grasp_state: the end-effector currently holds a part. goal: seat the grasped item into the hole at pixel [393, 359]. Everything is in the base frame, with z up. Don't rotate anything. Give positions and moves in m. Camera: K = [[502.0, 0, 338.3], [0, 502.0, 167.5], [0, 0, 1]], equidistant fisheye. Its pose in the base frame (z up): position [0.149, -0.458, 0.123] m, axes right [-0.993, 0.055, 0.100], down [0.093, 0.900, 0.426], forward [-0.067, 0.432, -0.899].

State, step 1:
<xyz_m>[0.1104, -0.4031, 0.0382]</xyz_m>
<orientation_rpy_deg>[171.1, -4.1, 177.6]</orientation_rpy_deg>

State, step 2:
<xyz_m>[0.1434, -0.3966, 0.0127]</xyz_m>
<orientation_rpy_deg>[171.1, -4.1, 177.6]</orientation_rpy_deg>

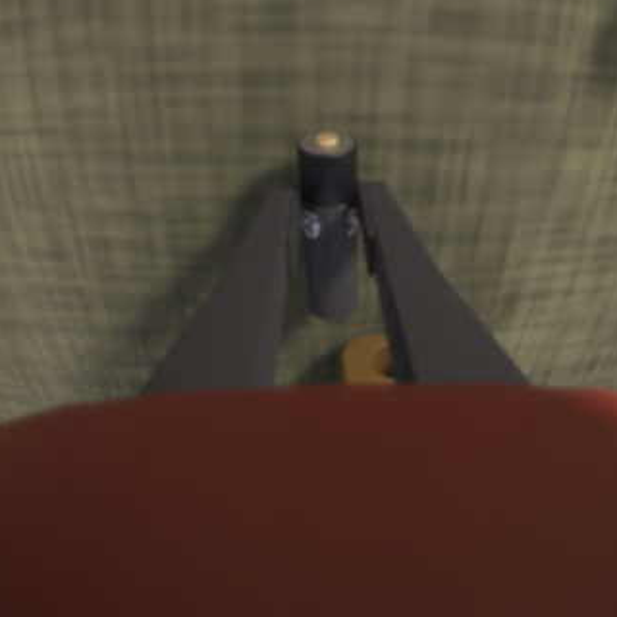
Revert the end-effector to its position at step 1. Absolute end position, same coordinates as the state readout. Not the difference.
[0.1104, -0.4031, 0.0382]
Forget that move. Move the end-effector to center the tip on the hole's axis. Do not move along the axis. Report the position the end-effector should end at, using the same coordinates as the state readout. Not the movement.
[0.1246, -0.3957, 0.0133]
